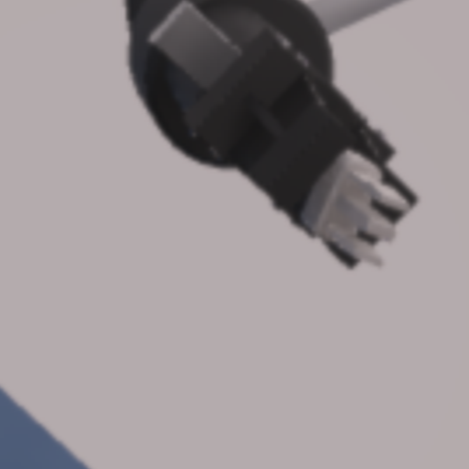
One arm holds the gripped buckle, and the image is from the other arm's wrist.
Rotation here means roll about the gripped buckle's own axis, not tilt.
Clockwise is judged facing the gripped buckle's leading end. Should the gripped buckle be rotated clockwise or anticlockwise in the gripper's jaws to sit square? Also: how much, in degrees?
19 degrees clockwise

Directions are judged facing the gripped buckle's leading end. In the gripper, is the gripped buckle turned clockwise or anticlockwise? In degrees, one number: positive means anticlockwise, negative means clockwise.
19

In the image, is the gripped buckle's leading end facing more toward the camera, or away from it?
Toward

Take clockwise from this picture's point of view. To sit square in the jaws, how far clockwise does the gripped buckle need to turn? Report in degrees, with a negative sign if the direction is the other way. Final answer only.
19

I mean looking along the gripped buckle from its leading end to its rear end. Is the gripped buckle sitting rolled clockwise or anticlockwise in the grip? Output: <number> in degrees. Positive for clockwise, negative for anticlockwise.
-19
